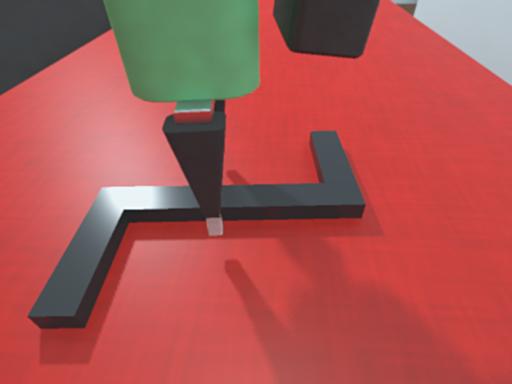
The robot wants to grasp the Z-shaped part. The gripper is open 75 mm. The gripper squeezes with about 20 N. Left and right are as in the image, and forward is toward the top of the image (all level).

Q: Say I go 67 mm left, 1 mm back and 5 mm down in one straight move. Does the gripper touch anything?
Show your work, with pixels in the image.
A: Path of the gripper's tip: (218, 184) to (119, 192)
Height above the table: 12 mm to 7 mm
After 55 mm, a finger hits the Z-shaped part at (112, 230).
Answer: Yes.
